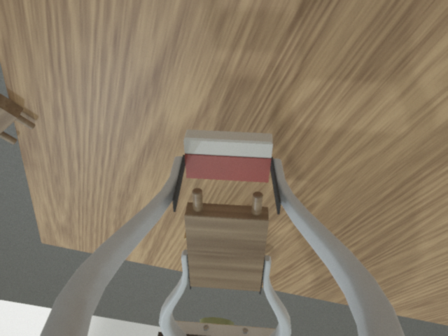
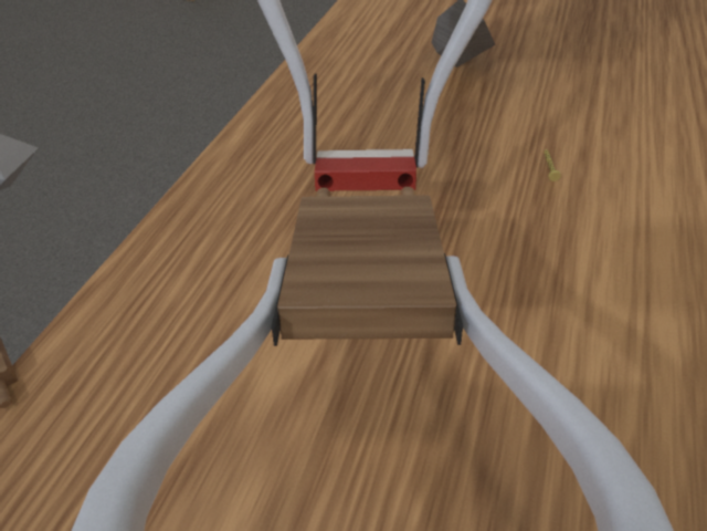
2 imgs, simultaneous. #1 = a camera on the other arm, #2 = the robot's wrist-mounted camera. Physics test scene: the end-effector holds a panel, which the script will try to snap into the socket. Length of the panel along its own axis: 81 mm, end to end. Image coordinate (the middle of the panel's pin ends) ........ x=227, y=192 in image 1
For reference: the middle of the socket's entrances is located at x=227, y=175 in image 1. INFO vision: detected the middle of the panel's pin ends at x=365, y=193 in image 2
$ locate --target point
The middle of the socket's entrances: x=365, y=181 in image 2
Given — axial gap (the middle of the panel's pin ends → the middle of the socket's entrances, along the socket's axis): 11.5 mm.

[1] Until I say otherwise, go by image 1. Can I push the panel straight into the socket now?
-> Yes. It's lined up and straight, so push it straight in.
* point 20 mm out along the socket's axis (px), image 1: x=227, y=203
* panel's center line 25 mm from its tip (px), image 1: x=226, y=224
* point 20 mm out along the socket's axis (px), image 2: x=365, y=202
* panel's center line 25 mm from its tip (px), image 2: x=365, y=223
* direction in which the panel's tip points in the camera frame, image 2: [0.01, -0.53, 0.84]
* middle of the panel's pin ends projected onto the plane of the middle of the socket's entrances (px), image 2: x=365, y=181
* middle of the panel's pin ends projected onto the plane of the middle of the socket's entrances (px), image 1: x=227, y=175
